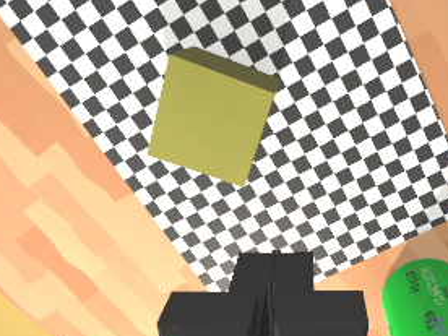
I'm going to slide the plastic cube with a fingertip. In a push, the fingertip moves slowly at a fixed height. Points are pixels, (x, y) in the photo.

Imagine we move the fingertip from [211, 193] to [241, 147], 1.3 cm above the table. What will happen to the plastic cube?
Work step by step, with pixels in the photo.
In the photo, it goes mostly up.
The center of mass is at [217, 114]. Projected to the push's height, it's at [222, 109].
The push's line passes right of the center of mass.
Pushing up, right of the center of mass, turns it counterclockwise.
Answer: It slides, and turns counterclockwise by about 20° (seen from above).
